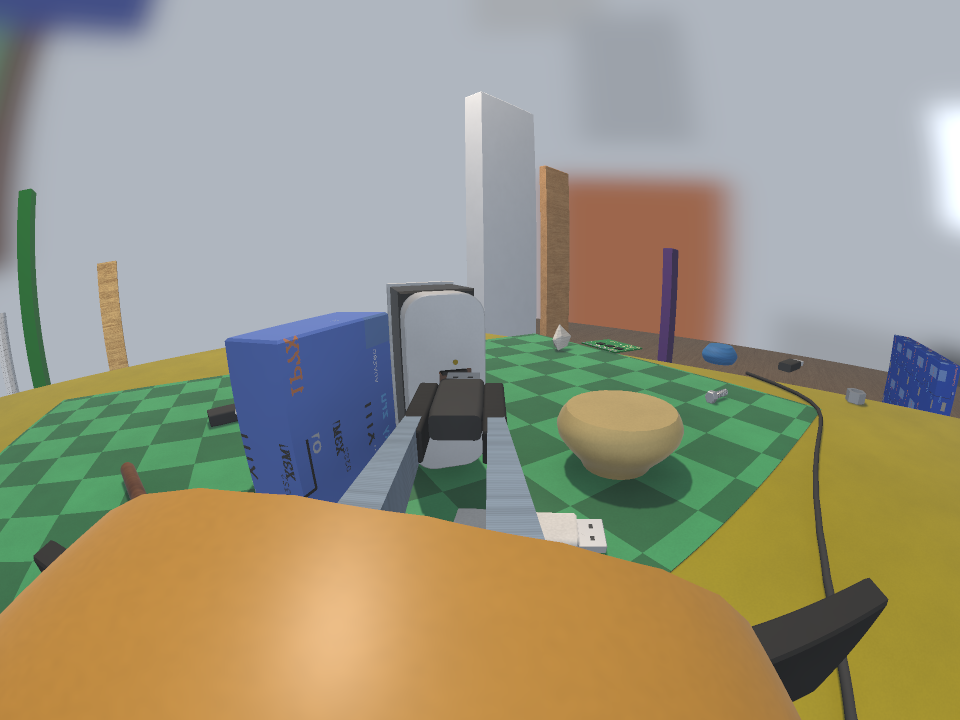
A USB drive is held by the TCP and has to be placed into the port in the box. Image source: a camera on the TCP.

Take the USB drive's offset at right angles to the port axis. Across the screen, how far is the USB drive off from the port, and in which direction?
2.7 mm to the right
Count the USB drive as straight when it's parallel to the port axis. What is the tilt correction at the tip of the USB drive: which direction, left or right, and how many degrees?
Left, 19°
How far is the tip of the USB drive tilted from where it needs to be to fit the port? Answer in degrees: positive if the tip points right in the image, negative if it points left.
+19°
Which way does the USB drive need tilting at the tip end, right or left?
Left
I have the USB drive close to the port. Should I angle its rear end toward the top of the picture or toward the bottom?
Top
